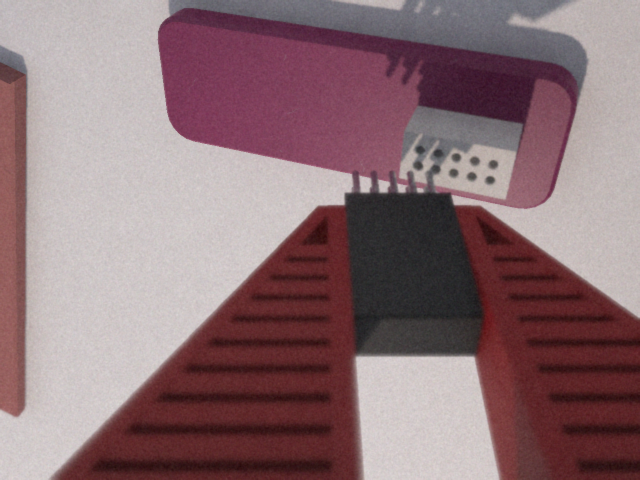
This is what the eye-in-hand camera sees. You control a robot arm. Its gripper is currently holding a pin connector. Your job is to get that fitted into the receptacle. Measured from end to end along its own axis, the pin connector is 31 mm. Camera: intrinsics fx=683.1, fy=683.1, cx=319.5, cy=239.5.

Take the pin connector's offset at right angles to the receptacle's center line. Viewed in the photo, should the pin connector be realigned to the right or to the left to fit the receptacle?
Right
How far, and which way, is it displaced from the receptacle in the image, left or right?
7 mm left
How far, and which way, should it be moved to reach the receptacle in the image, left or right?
7 mm right
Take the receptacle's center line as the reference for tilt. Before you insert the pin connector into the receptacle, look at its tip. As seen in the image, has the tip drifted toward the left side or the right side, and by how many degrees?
The left side, 19 degrees
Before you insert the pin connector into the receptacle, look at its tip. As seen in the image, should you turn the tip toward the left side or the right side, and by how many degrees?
The right side, 19 degrees
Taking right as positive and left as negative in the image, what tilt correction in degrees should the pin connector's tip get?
19°
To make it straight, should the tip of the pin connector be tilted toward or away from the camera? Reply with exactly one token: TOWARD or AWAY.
TOWARD
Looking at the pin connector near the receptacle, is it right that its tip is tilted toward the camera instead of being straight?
No
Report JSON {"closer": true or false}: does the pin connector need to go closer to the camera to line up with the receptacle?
{"closer": true}
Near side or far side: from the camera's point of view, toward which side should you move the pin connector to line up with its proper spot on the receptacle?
Near side
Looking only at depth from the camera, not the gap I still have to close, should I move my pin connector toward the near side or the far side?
Toward the near side.
